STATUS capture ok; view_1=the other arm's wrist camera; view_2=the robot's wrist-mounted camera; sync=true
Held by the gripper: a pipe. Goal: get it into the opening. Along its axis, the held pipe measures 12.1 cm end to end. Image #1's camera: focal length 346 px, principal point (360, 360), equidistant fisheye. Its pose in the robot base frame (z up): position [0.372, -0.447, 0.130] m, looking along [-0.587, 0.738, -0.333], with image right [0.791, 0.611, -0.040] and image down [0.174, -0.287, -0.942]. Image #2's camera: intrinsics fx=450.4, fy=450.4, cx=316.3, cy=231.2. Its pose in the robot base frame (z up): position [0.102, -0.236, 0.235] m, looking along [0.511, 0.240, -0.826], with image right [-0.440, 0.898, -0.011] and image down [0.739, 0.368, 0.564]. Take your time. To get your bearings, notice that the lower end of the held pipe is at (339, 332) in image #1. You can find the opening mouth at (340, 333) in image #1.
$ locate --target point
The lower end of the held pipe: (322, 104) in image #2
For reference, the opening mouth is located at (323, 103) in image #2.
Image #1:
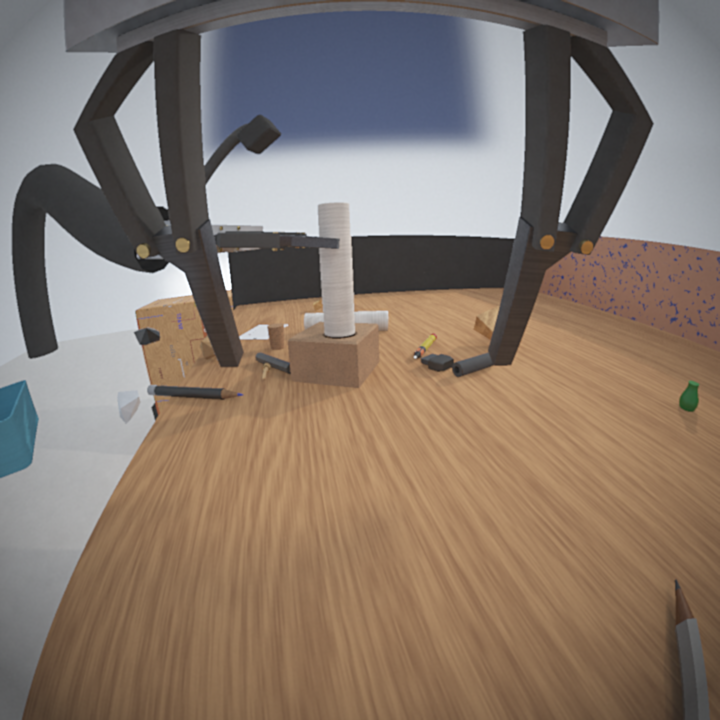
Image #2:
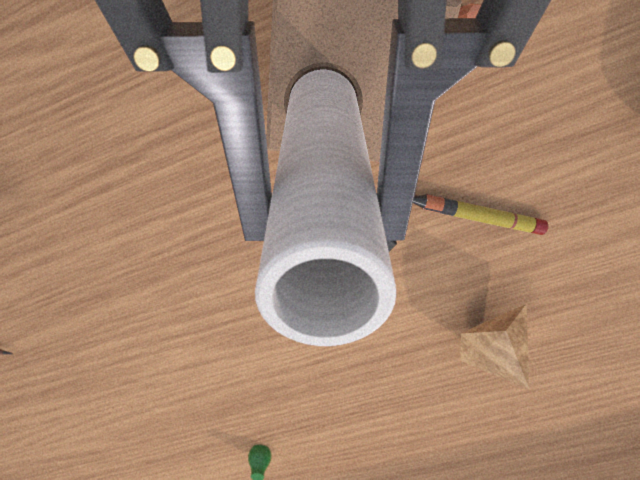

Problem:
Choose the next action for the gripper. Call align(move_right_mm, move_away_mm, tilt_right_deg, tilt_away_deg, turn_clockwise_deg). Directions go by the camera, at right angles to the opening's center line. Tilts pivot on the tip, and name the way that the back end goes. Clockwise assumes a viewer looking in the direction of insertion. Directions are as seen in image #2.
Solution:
align(0.2, 0.0, 0, 0, 0)
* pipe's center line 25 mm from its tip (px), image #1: (338, 306)
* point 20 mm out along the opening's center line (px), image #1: (338, 313)
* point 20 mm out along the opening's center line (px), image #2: (323, 120)
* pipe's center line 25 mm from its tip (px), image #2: (323, 126)
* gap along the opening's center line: 1 mm
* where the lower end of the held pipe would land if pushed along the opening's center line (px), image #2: (322, 103)
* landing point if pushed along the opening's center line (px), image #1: (339, 334)
